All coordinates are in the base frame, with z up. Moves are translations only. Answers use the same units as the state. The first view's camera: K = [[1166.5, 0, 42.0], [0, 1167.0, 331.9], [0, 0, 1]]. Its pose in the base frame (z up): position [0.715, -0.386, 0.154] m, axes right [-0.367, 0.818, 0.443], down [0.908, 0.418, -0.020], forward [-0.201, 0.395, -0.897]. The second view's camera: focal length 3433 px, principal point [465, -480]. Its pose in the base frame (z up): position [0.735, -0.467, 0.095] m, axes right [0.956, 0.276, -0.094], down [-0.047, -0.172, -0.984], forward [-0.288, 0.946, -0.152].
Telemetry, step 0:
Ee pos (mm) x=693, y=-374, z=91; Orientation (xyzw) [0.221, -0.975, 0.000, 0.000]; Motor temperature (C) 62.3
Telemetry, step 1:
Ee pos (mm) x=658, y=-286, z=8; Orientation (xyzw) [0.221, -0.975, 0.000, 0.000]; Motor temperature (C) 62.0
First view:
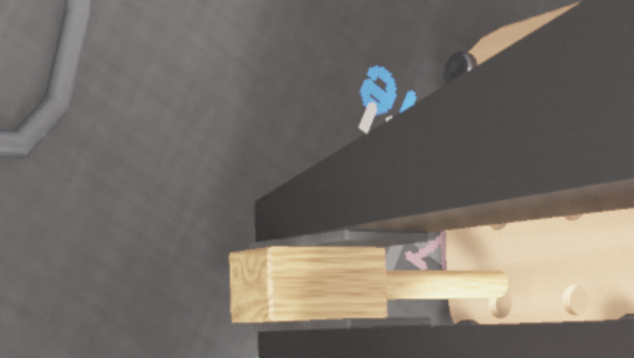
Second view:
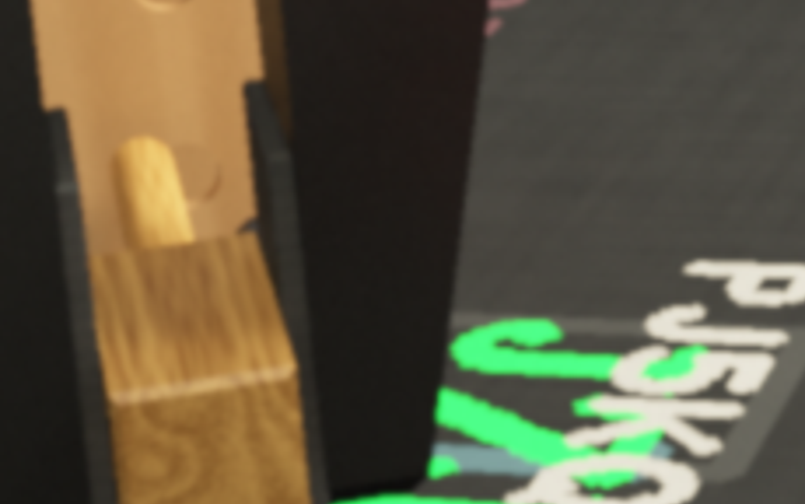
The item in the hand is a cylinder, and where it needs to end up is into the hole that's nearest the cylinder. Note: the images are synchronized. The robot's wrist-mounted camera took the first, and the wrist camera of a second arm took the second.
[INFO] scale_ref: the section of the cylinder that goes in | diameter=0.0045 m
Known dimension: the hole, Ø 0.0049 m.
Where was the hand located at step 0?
x=693, y=-374, z=91
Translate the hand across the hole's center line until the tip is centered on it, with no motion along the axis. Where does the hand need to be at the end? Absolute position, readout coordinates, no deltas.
x=661, y=-285, z=6
